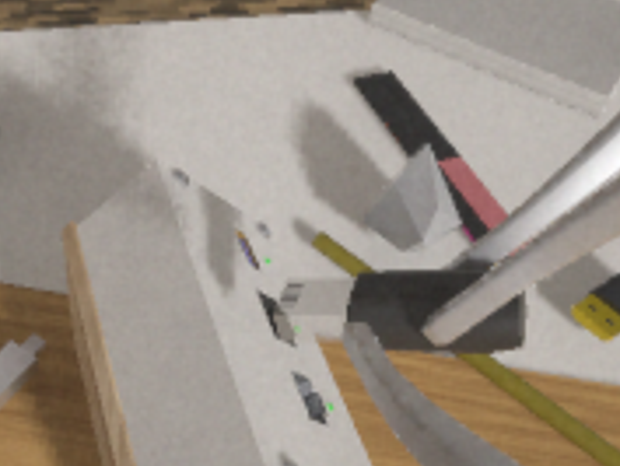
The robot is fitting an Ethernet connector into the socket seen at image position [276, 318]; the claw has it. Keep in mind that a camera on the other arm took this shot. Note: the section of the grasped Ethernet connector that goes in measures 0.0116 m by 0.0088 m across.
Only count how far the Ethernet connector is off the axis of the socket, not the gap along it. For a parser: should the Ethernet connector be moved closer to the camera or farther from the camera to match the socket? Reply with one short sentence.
It should be moved farther from the camera.
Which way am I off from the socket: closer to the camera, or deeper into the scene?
Closer to the camera.
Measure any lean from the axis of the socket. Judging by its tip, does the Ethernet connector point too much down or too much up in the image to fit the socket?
up
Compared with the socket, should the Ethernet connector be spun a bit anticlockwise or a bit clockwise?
anticlockwise
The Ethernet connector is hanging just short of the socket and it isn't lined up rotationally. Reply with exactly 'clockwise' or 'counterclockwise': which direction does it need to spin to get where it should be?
counterclockwise
